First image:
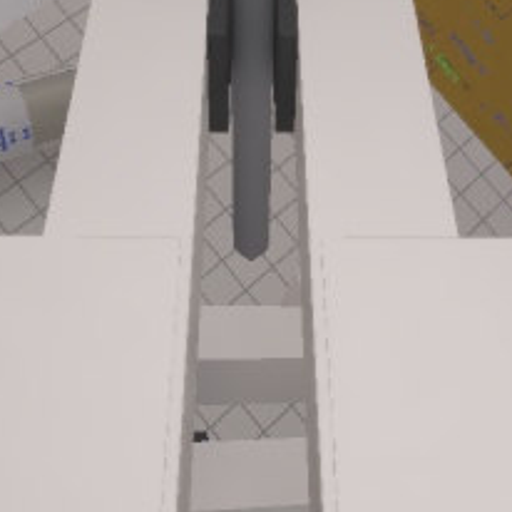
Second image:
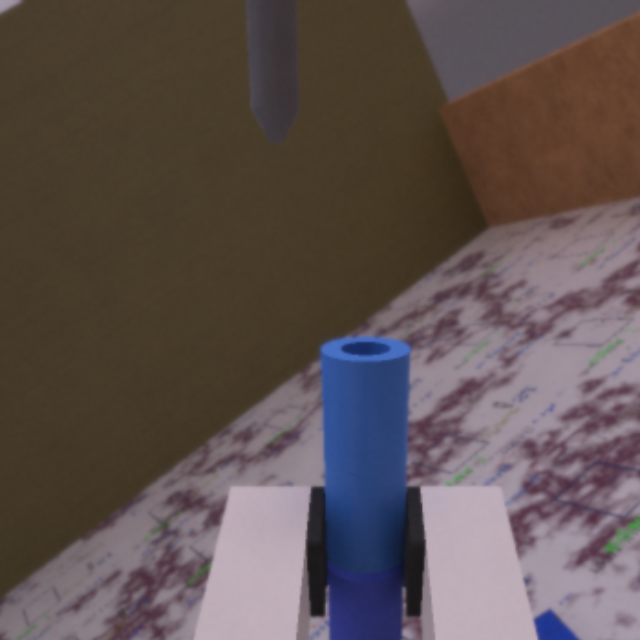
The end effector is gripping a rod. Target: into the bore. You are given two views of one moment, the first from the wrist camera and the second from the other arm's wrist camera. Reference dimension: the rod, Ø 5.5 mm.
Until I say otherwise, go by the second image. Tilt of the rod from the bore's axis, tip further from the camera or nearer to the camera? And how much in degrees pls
nearer, 8°

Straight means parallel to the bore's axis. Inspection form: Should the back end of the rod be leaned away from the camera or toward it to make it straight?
The back end should be leaned 8° toward the camera.

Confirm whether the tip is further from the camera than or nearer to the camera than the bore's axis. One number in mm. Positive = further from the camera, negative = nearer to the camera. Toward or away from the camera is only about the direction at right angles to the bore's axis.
-12

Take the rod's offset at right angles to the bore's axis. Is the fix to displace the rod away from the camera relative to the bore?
Yes

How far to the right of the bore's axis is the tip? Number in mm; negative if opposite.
-11

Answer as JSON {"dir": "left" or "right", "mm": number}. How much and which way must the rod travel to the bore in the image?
{"dir": "right", "mm": 11}
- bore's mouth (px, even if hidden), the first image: (143, 321)
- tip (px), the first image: (251, 257)
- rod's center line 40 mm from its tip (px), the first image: (252, 56)
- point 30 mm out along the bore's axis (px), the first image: (159, 201)
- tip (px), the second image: (276, 142)
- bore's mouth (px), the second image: (365, 348)
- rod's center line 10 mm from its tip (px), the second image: (272, 40)
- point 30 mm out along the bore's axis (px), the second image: (365, 114)
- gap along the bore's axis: 27 mm
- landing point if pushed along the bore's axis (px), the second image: (288, 375)
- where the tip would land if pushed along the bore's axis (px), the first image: (227, 364)

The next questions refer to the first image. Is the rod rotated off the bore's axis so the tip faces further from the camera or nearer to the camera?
further

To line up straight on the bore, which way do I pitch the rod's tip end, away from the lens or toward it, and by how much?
Toward the lens, 3°
